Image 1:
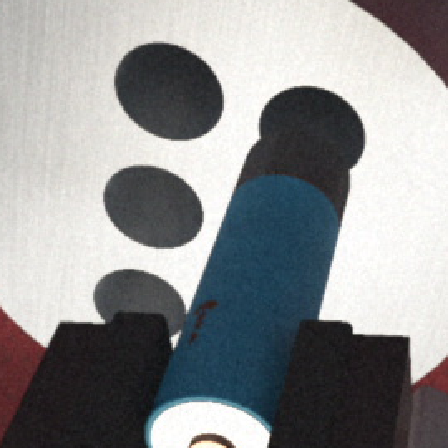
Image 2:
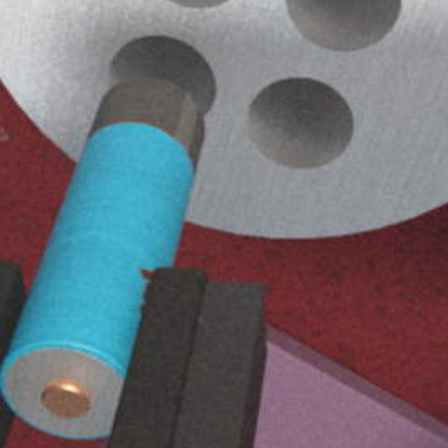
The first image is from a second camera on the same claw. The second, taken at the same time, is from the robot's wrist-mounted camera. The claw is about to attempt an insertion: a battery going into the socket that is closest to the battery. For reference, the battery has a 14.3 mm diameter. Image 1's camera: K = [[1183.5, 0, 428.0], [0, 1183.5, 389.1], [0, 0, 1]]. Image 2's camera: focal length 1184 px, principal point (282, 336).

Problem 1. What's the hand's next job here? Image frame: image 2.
It's lined up and straight, so slide it straight in.
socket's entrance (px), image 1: (312, 134)
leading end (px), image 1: (297, 175)
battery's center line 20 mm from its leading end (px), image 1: (269, 267)
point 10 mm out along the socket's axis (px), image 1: (299, 175)
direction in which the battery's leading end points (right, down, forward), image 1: [0.09, -0.68, 0.72]
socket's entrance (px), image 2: (162, 84)
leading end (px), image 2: (151, 123)
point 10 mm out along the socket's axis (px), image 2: (149, 123)
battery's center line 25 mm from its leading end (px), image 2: (115, 240)
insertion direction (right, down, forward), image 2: [0.09, -0.68, 0.73]
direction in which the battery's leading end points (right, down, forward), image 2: [0.09, -0.68, 0.72]
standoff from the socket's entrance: 10 mm
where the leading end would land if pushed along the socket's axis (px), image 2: (164, 83)
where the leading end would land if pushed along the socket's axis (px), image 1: (310, 134)
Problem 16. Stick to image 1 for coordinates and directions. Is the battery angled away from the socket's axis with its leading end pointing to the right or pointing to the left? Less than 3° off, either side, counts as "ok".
ok
